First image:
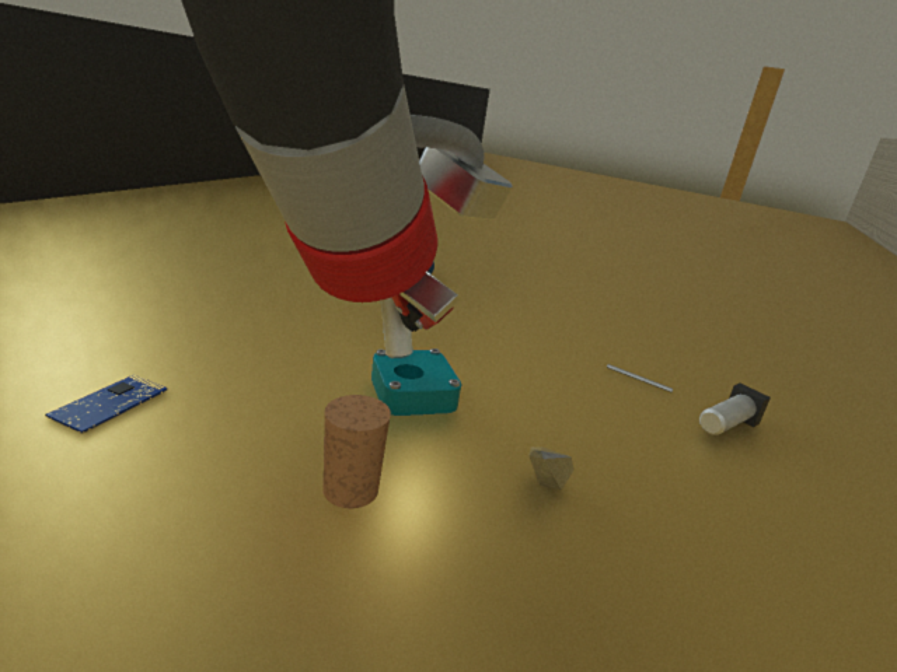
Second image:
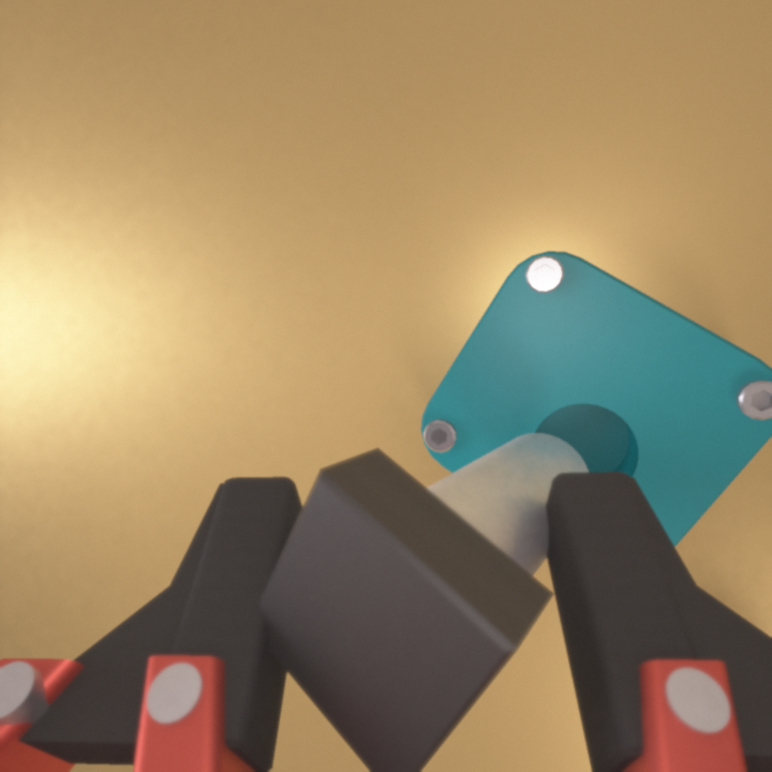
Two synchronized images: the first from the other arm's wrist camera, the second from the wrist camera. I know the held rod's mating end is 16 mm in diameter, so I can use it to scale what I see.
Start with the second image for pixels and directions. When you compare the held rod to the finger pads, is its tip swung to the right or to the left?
Right
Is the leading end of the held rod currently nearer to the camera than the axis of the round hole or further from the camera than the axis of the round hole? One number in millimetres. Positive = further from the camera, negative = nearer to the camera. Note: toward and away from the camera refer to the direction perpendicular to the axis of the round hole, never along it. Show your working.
The second image: tip at (543, 477), round hole at (583, 453)
The first image: tip at (399, 355), round hole at (409, 371)
Let g be the gap along the axis, d the offset away from the second image's camera, and s the offset to the right in the second image
s ≈ -7.0 mm
In the second image it looks 2.8 mm out along the axis: 0.27 g + 0.96 d + 0.13 s = 2.8
In the first image it looks 8.7 mm out along the axis: 0.88 g - 0.4 d - 0.26 s = 8.7
Solving: g = 8.5 mm, d = 1.5 mm
Answer: 1.5
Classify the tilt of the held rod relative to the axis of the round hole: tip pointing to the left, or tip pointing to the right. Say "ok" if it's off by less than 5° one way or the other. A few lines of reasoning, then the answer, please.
Tip at (543, 477)
50 mm back along its center line: (372, 621)
If it were straight, that would be at (539, 677)
The difference has a component of 166.4 px to the left
At about 11.81 px/mm, that's 166.4 / 11.81 = 14.1 mm
Its rear end leans asin(14.1 / 50) = 16° that way, so its tip points to the right
Answer: Right
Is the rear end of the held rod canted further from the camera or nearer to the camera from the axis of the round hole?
Nearer
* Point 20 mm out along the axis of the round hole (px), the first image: (412, 341)
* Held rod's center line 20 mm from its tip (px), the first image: (396, 322)
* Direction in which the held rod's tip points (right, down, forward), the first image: [0.07, 0.98, 0.20]
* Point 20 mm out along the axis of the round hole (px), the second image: (592, 490)
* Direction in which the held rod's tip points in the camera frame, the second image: [0.56, -0.11, 0.82]
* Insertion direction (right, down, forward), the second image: [0.30, -0.14, 0.94]
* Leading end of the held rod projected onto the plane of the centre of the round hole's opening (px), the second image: (543, 463)
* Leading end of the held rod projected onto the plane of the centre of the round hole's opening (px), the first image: (398, 368)
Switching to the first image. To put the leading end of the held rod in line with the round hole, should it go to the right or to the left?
Right
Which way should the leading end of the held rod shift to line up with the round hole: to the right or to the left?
Right
